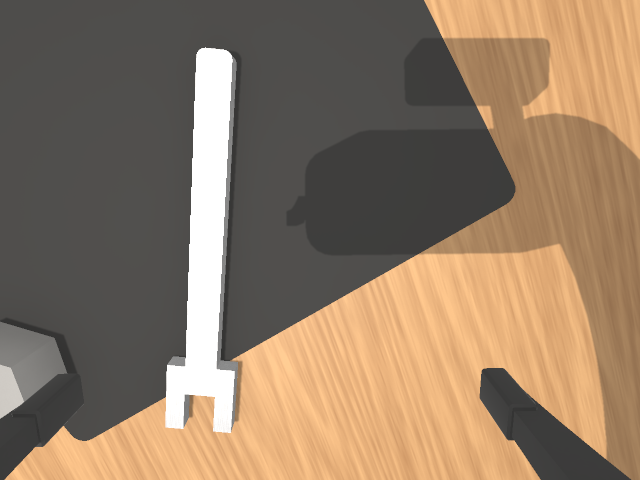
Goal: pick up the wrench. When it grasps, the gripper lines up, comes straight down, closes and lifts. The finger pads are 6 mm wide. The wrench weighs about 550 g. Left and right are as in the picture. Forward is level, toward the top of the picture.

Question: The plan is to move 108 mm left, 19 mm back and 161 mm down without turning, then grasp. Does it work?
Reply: No

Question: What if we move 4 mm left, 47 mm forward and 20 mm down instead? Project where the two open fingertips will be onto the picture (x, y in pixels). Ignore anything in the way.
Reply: (90, 196) and (451, 192)

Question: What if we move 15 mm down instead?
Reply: (112, 360) and (460, 355)
